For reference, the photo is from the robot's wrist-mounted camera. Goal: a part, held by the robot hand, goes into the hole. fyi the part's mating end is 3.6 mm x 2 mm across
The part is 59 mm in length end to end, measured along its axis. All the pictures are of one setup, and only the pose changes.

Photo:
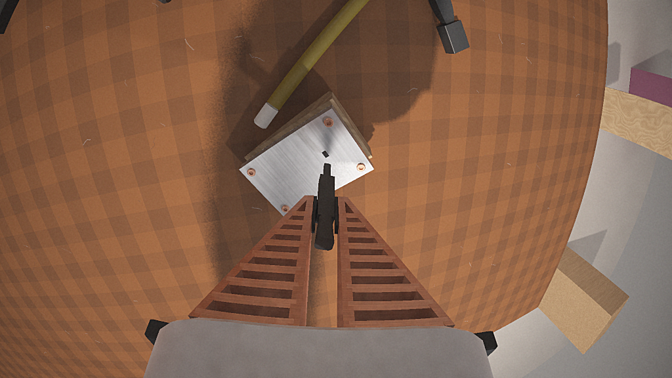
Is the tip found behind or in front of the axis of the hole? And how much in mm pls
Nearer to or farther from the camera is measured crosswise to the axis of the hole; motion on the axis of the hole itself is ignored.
Behind, 2.9 mm
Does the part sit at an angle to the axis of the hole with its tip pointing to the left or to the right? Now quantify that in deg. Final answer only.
0 degrees
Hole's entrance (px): [325, 154]
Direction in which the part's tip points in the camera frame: [0.00, -0.57, 0.82]

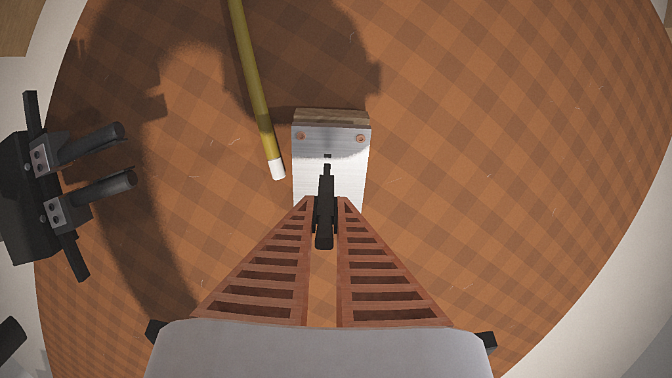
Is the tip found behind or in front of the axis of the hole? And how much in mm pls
0.0 mm
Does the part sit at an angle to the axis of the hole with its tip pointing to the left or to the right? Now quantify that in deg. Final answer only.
0 degrees
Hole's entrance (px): [327, 156]
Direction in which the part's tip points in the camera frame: [0.00, -0.57, 0.82]

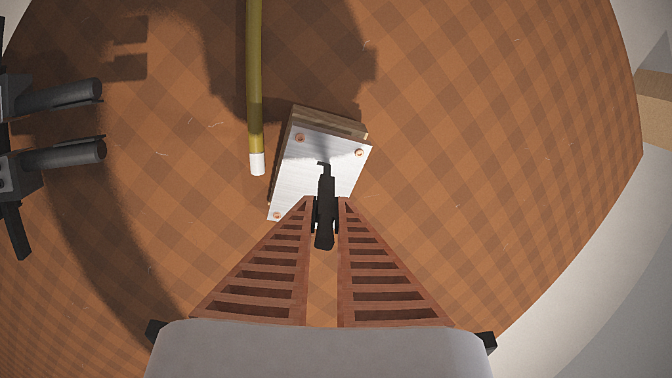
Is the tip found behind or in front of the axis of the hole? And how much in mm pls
Behind, 0.8 mm
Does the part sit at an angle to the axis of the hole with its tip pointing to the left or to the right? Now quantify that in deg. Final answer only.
Right, 5 degrees
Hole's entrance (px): [320, 163]
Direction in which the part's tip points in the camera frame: [0.00, -0.57, 0.82]

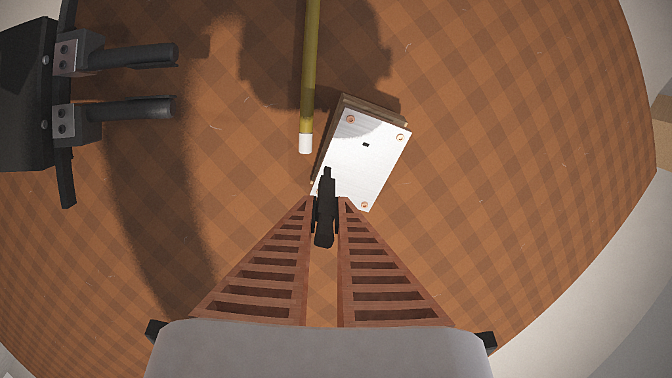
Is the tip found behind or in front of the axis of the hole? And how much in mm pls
Behind, 0.6 mm
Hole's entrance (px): [365, 144]
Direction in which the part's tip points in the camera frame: [0.00, -0.53, 0.85]

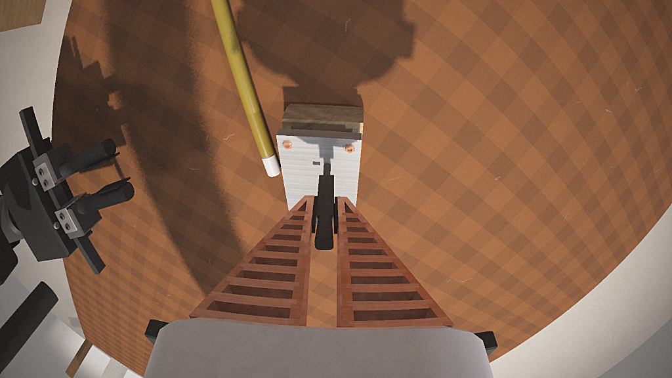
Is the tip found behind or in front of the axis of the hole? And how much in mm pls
In front, 1.1 mm
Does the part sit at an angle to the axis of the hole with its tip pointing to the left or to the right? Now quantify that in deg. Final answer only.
Left, 3 degrees
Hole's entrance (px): [316, 163]
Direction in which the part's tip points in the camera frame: [0.00, -0.57, 0.82]

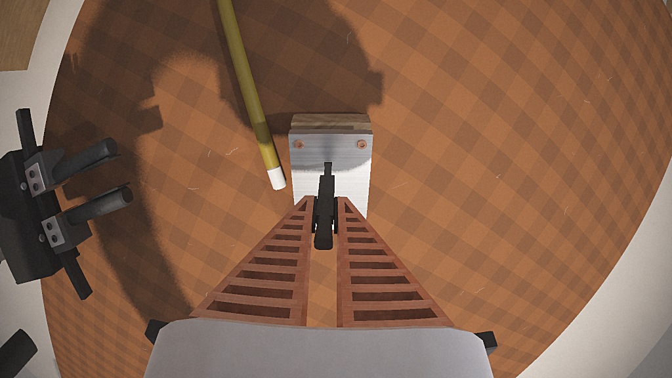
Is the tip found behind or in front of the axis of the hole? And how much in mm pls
Behind, 0.1 mm
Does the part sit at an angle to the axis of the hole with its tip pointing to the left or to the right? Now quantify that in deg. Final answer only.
Right, 1 degree
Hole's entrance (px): [328, 164]
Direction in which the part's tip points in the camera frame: [0.01, -0.57, 0.82]

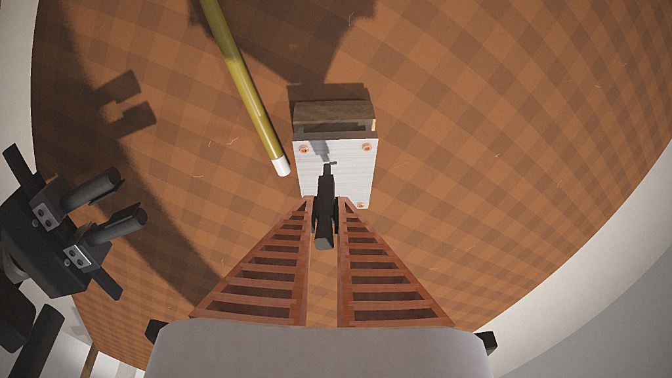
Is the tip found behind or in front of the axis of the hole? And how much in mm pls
In front, 1.2 mm
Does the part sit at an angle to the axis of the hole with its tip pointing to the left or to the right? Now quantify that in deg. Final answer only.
Right, 2 degrees
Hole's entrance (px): [333, 163]
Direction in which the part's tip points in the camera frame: [0.00, -0.57, 0.82]

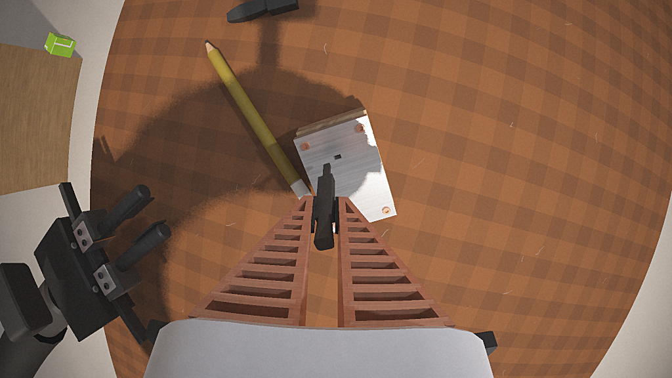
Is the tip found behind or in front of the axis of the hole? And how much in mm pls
Behind, 1.1 mm
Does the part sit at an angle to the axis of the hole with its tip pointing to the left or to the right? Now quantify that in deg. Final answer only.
Left, 2 degrees
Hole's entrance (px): [337, 157]
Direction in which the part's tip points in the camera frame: [0.00, -0.57, 0.82]
